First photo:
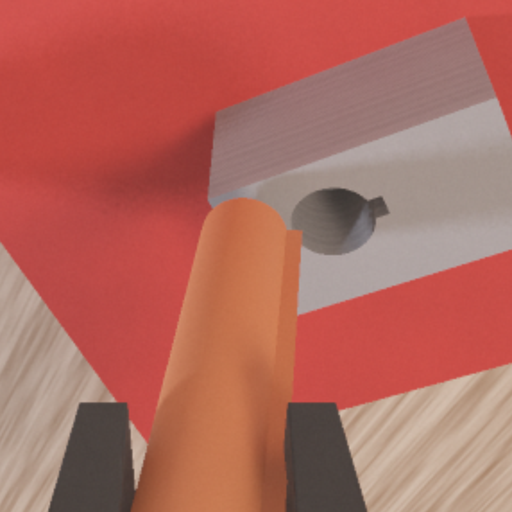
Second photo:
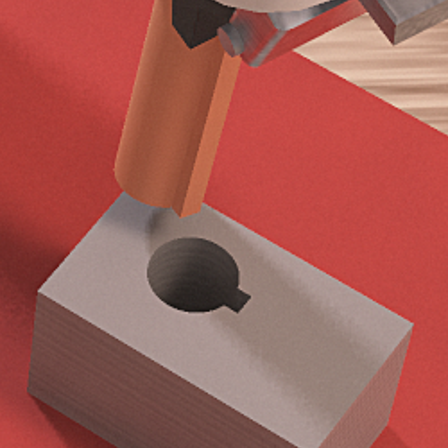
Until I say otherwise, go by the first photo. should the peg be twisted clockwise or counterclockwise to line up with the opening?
counterclockwise
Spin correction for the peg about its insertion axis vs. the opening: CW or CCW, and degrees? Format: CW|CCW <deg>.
CCW 26
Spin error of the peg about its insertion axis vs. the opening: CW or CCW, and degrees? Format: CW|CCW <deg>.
CW 26
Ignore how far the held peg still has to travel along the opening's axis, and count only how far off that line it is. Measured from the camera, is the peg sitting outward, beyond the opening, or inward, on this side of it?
Inward
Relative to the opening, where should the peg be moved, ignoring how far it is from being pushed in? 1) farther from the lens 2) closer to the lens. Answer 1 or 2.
1
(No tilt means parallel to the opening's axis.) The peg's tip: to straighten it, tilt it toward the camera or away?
Toward, by 8°.
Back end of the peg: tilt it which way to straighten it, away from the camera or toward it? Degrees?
Away from the camera, 8°
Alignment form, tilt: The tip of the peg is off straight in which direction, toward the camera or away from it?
The tip is off straight by 8° away from the camera.
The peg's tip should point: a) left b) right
a
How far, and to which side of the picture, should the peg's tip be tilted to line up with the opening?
3° to the left
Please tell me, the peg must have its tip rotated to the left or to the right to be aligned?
To the left.
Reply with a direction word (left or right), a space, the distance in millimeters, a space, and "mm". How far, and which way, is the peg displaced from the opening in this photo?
left 15 mm
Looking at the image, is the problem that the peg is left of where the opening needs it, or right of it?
It's left of it.
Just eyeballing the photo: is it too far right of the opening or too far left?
It's too far left.
